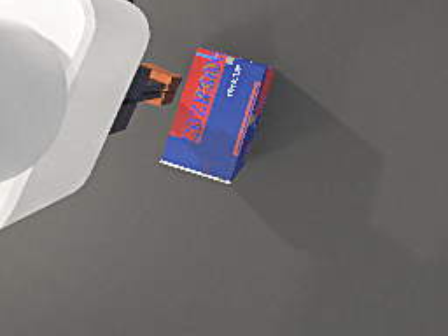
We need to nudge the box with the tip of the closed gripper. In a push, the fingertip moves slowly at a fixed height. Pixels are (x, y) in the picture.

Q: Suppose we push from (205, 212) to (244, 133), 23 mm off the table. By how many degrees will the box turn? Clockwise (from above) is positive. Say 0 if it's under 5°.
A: -12

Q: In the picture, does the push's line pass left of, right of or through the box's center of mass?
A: Right of it

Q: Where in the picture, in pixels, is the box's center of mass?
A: (223, 110)
